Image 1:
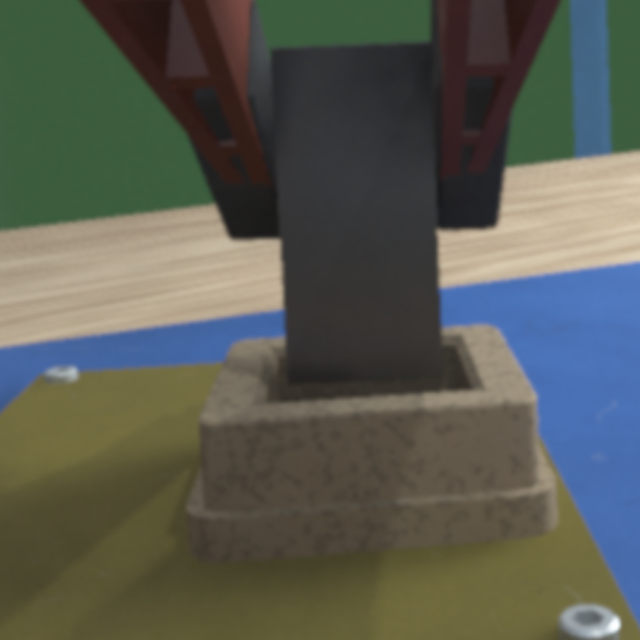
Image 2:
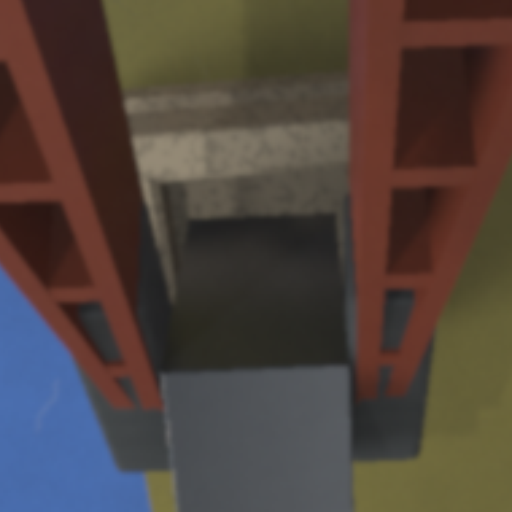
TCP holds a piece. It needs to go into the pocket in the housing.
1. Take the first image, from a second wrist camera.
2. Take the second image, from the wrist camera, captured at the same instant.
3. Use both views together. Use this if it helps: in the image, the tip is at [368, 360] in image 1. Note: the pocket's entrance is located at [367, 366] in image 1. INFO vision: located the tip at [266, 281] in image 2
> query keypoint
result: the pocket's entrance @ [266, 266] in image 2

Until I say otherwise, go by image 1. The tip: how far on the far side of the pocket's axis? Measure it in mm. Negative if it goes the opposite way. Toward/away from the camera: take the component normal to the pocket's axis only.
2.4
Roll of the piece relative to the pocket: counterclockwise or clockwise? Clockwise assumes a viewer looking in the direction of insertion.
Clockwise
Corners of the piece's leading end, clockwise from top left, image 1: [301, 346], [439, 339], [443, 377], [287, 385]
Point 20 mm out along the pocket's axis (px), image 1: [361, 224]
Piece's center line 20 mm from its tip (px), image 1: [361, 220]
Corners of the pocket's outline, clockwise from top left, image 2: [158, 185], [353, 169], [366, 341], [185, 356]
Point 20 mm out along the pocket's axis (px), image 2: [263, 329]
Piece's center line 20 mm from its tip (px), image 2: [264, 346]
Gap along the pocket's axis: 0.1 mm
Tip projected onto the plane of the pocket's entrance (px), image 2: [266, 281]
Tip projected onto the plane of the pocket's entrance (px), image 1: [368, 361]
